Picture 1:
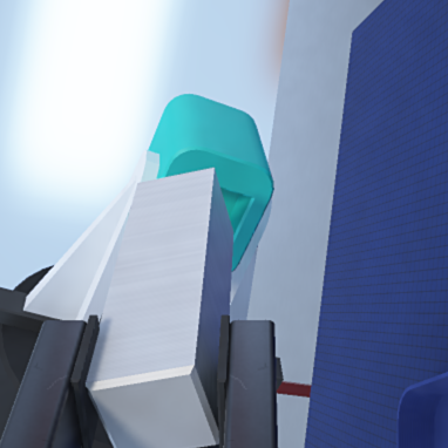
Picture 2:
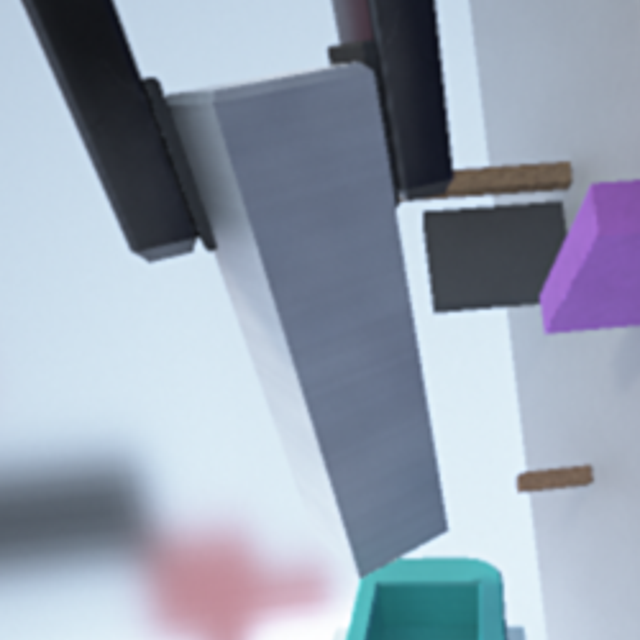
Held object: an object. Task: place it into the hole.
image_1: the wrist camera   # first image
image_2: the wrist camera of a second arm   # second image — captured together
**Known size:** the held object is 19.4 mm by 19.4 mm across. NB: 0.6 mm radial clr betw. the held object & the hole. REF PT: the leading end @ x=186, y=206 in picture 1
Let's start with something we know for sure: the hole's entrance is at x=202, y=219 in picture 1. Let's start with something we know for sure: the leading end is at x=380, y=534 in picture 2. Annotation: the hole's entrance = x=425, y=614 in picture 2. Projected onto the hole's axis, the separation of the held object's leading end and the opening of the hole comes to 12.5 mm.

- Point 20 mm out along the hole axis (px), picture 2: x=419, y=526
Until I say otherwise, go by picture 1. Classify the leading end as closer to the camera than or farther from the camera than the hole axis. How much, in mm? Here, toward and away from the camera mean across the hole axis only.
Closer, 11.9 mm
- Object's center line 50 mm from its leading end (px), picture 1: x=165, y=345
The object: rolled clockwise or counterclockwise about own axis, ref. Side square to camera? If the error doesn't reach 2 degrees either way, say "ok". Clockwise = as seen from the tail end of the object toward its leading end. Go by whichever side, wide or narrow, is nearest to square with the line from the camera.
Counterclockwise
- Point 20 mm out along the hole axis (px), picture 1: x=207, y=260
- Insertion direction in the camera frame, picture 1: [-0.13, -0.46, 0.88]
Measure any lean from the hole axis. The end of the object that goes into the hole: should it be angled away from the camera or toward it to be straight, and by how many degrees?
Away from the camera, 2°
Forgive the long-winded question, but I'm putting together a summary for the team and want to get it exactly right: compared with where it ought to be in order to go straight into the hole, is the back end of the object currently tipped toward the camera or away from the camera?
Away
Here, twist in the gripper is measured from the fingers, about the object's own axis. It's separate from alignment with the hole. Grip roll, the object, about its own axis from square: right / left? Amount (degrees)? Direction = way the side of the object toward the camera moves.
Left, 13 degrees
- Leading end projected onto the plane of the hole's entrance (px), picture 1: x=184, y=182
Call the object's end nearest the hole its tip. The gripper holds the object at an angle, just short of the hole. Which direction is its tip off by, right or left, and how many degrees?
Right, 7 degrees
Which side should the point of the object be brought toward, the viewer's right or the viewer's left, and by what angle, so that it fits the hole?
The viewer's left, 7°
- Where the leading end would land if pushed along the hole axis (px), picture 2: x=385, y=586
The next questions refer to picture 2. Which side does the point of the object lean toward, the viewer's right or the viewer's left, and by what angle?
The viewer's right, 6°
